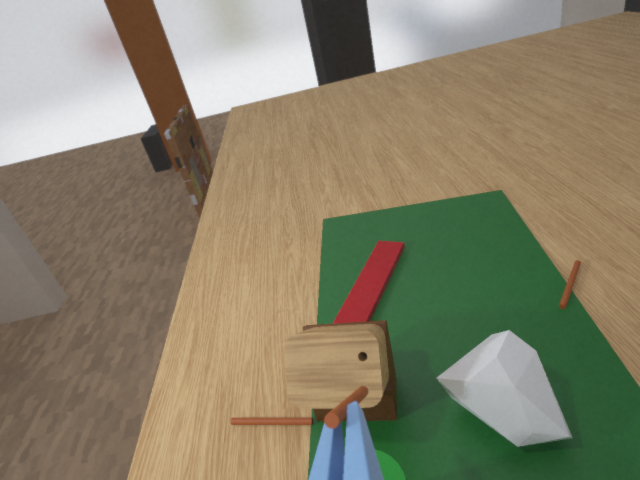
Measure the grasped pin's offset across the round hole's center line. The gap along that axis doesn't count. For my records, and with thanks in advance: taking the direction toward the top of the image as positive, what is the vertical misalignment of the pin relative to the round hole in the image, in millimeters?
-10 mm
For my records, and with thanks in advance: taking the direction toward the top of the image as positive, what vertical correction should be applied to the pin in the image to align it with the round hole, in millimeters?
+10 mm
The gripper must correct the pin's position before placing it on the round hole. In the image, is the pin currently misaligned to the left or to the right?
To the right
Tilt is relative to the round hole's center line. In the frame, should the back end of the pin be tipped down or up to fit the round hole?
down
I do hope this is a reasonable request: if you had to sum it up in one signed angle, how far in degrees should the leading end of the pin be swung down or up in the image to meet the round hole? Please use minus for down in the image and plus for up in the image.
+4°
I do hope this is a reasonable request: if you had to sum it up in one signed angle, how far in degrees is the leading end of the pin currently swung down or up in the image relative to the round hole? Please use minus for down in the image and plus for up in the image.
-4°
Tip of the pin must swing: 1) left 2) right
1
